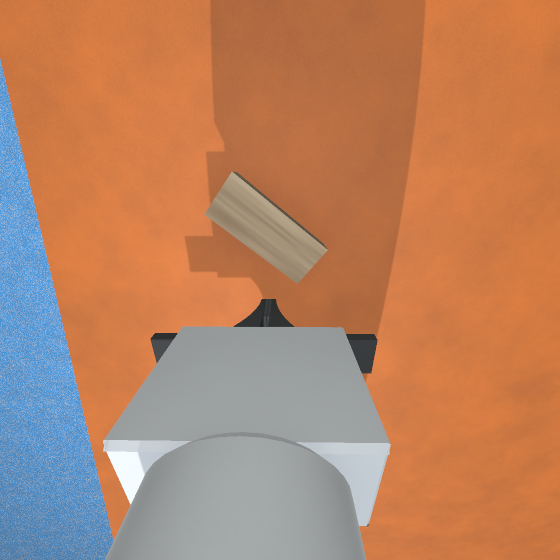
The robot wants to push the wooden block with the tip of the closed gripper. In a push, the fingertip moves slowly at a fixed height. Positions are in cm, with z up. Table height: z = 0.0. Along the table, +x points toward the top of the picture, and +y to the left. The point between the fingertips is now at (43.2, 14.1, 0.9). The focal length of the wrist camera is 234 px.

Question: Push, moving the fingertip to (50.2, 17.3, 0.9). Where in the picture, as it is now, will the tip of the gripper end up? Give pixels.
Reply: (215, 207)

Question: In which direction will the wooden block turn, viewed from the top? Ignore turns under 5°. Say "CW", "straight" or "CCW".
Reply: CW

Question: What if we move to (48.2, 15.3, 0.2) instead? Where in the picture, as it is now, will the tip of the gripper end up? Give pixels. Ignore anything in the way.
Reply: (251, 236)

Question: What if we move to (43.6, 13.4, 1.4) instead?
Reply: (278, 307)

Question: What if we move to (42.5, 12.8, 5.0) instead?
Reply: (288, 355)

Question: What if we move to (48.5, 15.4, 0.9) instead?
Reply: (247, 235)

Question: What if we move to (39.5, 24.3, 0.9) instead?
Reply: (140, 348)
